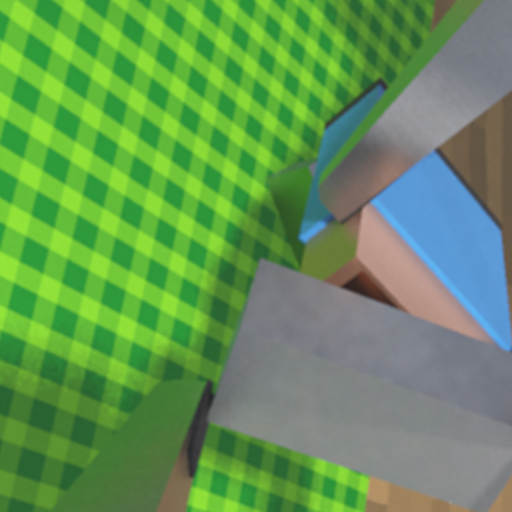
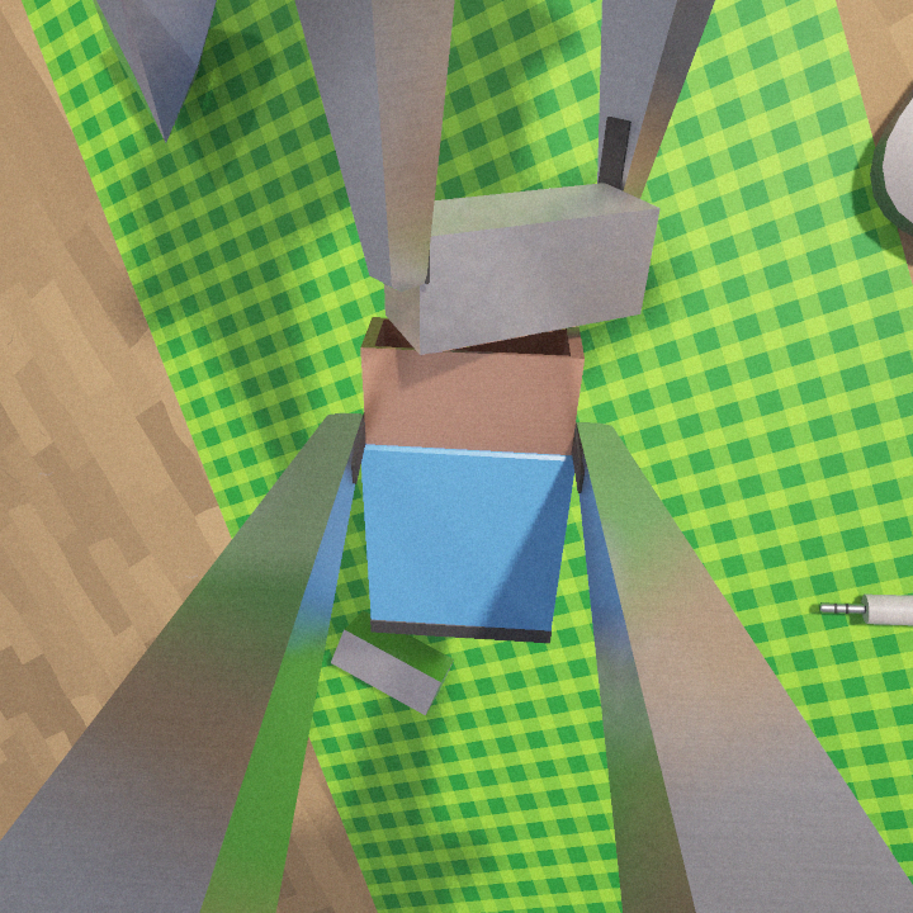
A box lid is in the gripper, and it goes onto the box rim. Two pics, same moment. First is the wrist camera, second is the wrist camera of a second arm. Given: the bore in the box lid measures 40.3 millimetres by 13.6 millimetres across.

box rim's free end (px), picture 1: (406, 365)
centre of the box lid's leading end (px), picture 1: (377, 350)
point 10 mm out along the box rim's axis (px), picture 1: (404, 402)
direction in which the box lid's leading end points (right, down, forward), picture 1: [0.06, -0.63, 0.77]
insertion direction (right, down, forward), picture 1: [0.06, -0.63, 0.77]
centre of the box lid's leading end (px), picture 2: (514, 316)
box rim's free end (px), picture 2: (473, 336)
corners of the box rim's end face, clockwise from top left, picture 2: (372, 316), (578, 326), (584, 358), (360, 347)
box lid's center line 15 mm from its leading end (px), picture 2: (520, 233)
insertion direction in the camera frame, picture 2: [-0.02, 0.82, 0.58]
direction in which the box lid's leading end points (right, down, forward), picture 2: [-0.02, 0.82, 0.58]
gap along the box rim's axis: 4.6 mm
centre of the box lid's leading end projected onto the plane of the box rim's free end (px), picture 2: (512, 339)
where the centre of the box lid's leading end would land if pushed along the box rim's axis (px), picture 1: (379, 334)
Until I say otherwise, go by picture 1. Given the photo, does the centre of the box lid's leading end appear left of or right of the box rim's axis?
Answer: left
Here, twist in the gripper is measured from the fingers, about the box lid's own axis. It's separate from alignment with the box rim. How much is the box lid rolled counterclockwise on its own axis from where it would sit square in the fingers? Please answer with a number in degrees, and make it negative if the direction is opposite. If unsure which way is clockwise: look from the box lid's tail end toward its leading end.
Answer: -19
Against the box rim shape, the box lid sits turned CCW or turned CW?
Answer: CCW
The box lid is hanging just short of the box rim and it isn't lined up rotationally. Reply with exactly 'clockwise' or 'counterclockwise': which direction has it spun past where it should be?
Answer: counterclockwise
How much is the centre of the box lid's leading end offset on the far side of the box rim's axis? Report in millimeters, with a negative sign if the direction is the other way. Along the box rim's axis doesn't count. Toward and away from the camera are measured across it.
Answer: -5.5
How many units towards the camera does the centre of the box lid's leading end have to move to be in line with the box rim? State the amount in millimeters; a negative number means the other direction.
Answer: -5.5
